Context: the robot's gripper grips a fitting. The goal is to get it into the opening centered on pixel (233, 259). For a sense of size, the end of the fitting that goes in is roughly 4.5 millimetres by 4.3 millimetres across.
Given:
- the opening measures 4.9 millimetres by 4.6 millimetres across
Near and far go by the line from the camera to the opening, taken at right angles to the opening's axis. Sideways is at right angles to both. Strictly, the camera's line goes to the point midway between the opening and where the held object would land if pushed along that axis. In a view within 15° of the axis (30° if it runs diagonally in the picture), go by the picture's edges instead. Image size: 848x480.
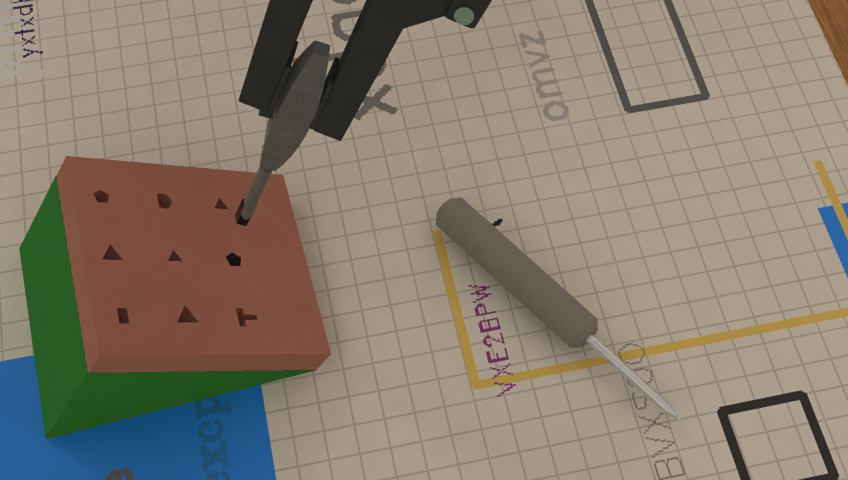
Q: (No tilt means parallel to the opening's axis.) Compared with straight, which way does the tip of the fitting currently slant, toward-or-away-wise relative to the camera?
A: Away from the camera
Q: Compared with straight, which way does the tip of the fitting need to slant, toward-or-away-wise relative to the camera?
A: Toward the camera
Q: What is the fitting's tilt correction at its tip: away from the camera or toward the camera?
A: The tip needs 5° toward the camera.
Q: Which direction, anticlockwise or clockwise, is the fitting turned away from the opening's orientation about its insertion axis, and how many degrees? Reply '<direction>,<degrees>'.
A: clockwise,19
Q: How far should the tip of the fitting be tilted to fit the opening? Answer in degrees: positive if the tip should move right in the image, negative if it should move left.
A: -6°
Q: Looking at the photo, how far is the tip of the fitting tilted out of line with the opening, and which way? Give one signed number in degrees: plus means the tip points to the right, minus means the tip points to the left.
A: 6°
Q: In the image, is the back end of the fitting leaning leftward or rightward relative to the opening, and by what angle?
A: Leftward, 6°
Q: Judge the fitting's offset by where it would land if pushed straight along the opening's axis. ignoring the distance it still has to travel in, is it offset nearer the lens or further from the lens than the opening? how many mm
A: further from the lens, 5.8 mm
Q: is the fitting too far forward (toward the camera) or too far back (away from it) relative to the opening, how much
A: too far back, 5.8 mm
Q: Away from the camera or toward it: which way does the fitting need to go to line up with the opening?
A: toward
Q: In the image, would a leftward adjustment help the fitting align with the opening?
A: No
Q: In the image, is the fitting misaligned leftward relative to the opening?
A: Yes
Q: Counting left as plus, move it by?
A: -4.6 mm
